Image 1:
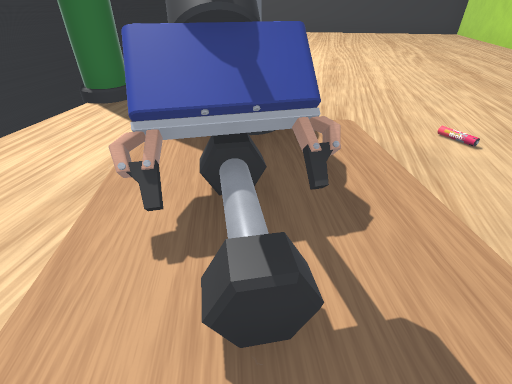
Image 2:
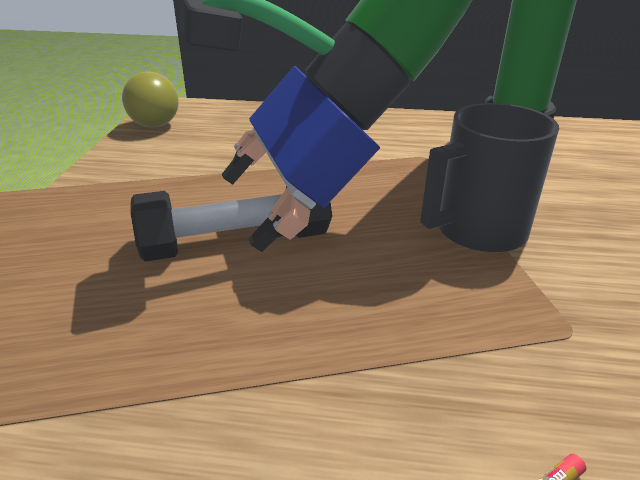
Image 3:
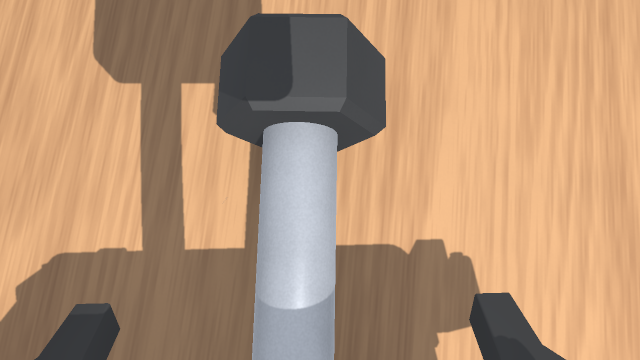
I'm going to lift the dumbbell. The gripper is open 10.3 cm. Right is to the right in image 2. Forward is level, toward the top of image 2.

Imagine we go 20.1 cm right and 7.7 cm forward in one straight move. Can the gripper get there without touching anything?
No.
